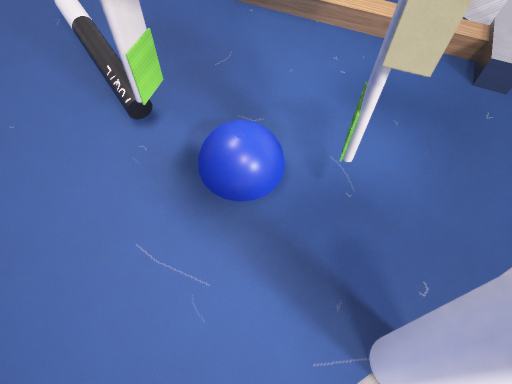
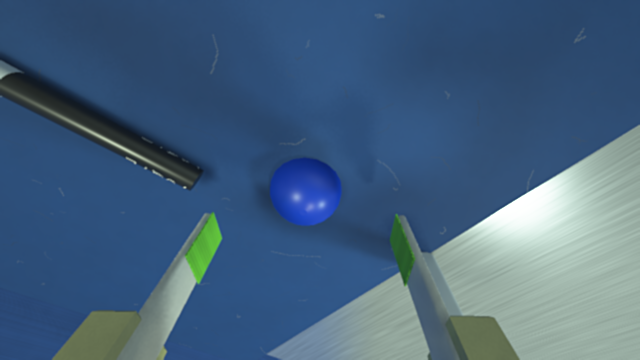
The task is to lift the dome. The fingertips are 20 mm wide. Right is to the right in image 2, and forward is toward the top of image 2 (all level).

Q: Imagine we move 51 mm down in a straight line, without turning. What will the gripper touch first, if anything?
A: The table
